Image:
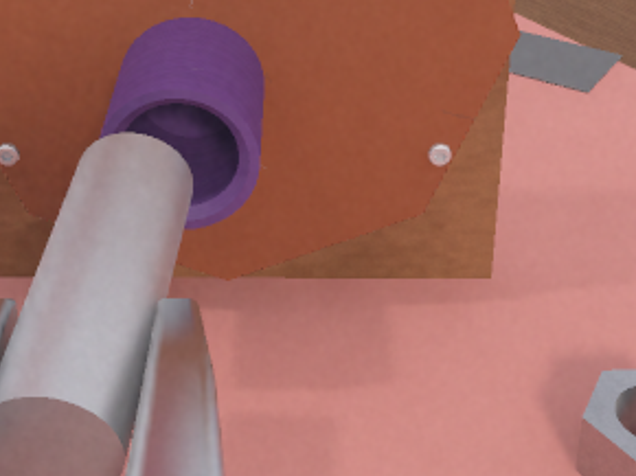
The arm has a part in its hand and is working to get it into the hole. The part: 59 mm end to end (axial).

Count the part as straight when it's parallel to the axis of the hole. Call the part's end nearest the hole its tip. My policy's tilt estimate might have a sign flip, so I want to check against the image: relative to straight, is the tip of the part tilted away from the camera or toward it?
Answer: The tip is tilted toward the camera.
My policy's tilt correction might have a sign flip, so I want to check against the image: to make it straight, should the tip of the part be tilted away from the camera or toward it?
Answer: The tip should be tilted away from the camera.
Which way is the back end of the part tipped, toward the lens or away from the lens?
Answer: Away from the lens
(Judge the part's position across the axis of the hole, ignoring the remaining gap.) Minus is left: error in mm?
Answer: -6.9 mm
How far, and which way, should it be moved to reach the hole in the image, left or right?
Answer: 6.9 mm right
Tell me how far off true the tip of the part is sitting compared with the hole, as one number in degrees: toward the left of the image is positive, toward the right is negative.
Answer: -3°
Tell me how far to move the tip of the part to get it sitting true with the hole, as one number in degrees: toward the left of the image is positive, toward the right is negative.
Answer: 3°
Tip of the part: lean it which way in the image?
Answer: Left
